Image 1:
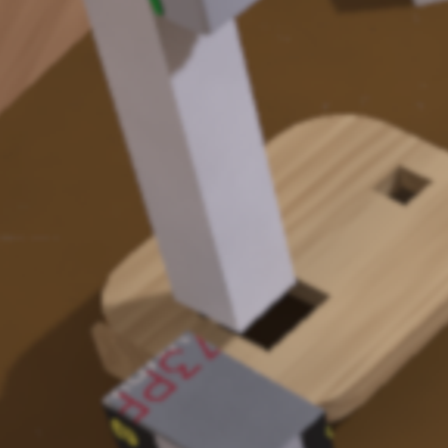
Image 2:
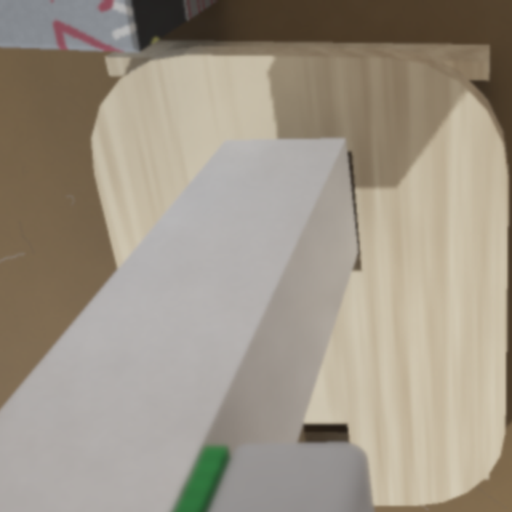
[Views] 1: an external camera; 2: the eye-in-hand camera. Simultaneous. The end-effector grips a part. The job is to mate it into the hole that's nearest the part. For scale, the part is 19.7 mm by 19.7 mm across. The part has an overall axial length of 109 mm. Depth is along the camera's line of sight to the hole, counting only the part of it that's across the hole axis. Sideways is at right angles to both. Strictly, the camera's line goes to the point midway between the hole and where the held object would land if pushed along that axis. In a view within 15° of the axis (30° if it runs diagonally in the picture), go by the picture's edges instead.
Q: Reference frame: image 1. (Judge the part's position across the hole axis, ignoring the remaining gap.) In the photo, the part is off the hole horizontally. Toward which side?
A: The left side

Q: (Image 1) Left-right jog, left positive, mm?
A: -5.7 mm

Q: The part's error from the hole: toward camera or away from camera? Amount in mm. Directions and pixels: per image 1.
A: Toward camera, 1.9 mm.

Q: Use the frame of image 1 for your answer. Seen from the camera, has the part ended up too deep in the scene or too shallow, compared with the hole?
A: Too shallow

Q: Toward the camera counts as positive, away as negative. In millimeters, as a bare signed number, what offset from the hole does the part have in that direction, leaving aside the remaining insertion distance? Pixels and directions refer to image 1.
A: 1.9
